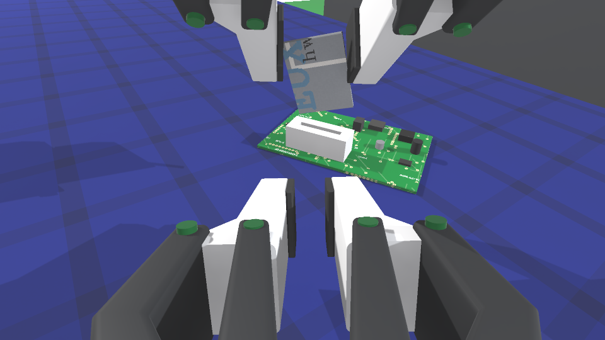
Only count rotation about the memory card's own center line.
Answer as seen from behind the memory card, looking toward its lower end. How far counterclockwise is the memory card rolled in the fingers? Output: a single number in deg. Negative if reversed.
-11
